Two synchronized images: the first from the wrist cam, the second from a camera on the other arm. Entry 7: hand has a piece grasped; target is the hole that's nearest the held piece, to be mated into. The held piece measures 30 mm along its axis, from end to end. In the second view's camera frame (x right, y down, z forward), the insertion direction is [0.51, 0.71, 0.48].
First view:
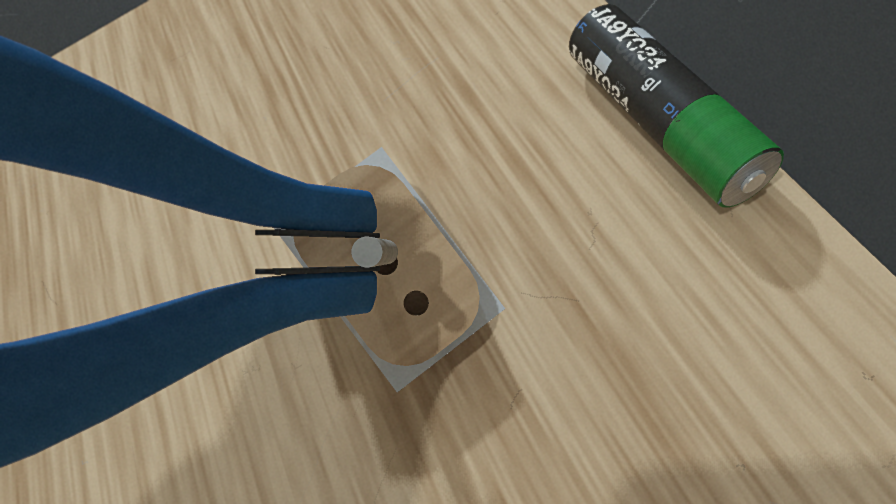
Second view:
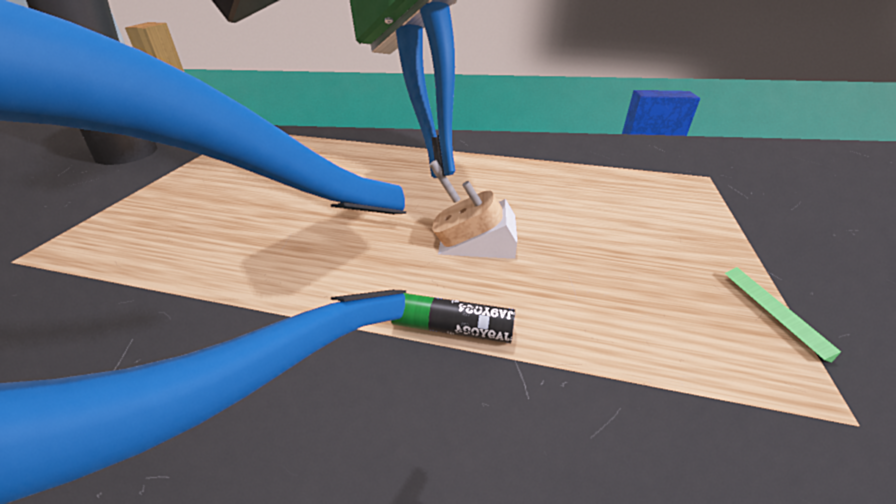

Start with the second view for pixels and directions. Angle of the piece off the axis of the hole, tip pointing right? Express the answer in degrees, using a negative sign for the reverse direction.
0
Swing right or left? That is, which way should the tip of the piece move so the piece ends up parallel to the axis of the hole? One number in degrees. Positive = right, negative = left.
0
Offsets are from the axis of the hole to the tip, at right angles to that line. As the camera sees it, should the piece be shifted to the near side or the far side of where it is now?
the far side
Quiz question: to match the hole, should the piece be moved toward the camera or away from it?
Away from it
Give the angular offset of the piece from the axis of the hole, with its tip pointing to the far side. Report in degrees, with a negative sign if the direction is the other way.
-6
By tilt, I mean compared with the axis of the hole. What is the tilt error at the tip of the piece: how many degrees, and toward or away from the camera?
6° toward the camera
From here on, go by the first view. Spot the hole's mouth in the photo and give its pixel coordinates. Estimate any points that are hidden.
[385, 262]
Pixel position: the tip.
[385, 252]
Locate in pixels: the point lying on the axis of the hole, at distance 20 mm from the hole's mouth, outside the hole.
[379, 255]
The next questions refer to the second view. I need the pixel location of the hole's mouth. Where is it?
[462, 210]
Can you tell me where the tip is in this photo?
[456, 200]
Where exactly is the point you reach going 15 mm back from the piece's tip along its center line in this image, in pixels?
[444, 181]
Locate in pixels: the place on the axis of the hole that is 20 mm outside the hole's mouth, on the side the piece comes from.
[447, 187]
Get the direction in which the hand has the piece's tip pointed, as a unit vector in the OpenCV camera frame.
[0.53, 0.75, 0.39]
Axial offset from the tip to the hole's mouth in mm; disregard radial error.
9.5 mm
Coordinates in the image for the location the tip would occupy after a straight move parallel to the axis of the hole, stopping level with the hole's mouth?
[463, 211]
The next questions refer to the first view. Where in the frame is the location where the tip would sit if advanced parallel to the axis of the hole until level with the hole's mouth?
[388, 255]
